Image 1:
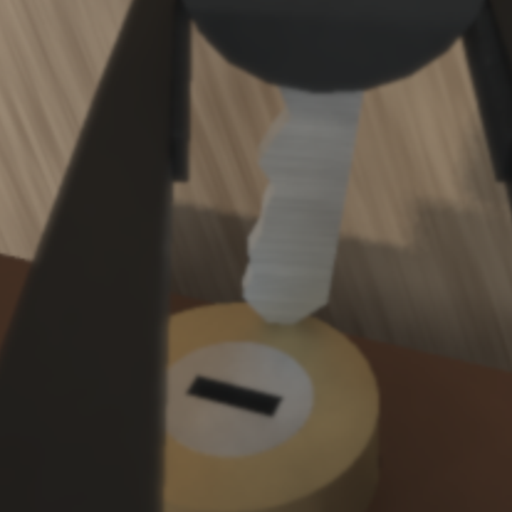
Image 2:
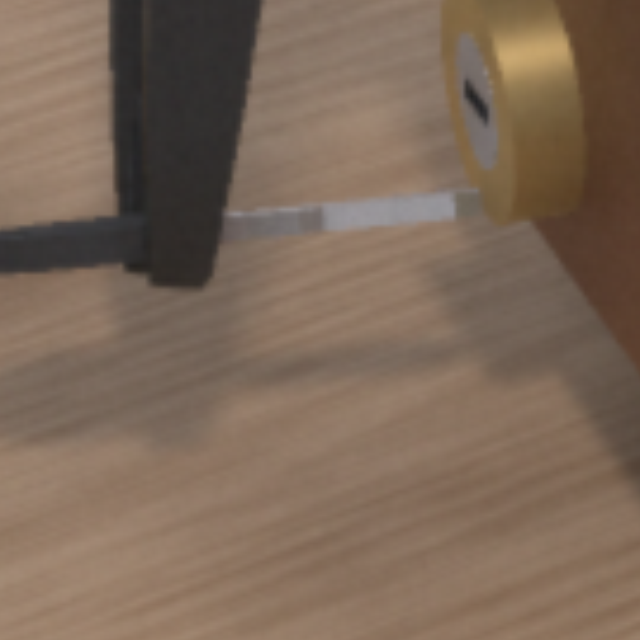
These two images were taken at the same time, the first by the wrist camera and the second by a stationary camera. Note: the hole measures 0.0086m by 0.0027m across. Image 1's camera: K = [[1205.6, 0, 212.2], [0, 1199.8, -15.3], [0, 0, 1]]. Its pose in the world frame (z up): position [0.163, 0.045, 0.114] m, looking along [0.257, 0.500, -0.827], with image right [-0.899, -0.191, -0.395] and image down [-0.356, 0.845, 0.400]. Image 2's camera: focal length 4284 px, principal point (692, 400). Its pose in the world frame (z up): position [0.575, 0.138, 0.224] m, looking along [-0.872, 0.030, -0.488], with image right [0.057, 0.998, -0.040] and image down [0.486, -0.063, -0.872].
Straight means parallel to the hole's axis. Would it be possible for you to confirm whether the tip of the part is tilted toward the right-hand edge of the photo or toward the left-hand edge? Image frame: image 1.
It is tilted toward the left-hand edge.
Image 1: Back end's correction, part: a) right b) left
b
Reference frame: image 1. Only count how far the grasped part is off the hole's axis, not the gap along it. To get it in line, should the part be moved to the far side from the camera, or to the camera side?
To the camera side, 10 mm.
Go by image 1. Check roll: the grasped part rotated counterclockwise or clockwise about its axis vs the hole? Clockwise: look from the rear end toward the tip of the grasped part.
Counterclockwise
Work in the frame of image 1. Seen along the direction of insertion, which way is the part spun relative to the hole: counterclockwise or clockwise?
It's spun counterclockwise.
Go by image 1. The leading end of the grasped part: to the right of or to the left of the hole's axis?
Right
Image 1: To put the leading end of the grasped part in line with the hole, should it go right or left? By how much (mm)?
5 mm left
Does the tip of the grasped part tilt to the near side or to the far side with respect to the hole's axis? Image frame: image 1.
Far side
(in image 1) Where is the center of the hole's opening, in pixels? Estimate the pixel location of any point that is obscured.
(234, 396)
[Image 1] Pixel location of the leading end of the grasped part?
(279, 314)
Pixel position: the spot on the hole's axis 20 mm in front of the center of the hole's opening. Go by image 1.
(221, 214)
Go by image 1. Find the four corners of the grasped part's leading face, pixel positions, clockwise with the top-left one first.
(266, 304), (292, 305), (293, 324), (267, 322)
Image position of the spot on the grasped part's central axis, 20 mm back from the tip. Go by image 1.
(304, 150)
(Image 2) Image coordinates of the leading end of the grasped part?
(479, 201)
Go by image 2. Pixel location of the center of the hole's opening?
(476, 101)
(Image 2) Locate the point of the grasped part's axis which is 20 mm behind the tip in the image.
(287, 221)
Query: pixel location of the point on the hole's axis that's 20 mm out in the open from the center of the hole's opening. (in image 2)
(287, 136)
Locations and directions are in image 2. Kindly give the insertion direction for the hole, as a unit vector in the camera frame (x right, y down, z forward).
[0.94, -0.19, 0.27]
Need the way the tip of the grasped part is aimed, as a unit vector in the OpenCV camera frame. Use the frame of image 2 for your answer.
[0.98, -0.11, 0.13]
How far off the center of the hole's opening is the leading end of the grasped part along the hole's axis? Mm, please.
0 mm
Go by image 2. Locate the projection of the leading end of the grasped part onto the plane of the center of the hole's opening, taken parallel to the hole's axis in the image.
(483, 200)
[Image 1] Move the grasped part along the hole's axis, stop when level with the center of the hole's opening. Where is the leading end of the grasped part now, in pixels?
(280, 317)
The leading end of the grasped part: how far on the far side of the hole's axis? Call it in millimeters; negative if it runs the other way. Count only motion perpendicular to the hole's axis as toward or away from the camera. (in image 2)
5
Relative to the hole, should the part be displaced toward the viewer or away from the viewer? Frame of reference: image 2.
Toward the viewer
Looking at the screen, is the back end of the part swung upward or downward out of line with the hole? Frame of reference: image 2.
upward
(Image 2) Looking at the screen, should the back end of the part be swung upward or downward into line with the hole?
downward
